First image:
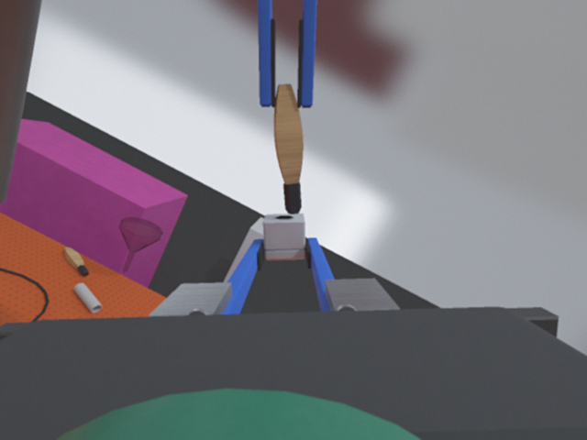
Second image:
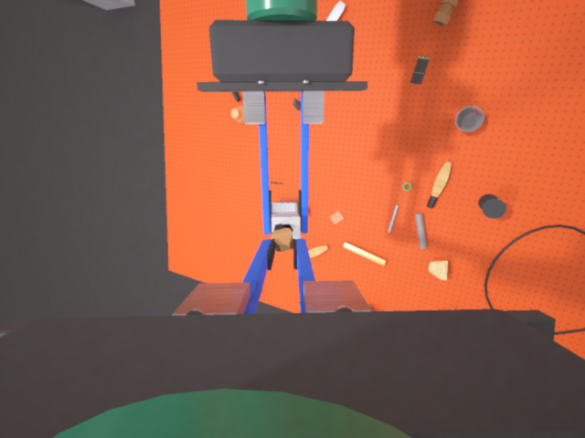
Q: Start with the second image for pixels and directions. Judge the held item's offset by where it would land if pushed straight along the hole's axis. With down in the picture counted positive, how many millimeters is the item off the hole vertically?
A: -2.5 mm

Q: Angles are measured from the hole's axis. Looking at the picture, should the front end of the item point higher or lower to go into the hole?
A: higher

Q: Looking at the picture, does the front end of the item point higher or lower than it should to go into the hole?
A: lower

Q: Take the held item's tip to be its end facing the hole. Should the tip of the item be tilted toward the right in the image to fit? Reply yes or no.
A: yes

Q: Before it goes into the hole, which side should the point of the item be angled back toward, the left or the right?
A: It should be angled back toward the right.

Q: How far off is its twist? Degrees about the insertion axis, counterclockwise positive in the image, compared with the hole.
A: +12

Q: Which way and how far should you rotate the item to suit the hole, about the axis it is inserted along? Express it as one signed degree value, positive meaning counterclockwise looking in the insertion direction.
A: -12°

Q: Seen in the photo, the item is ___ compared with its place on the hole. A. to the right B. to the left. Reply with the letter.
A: B
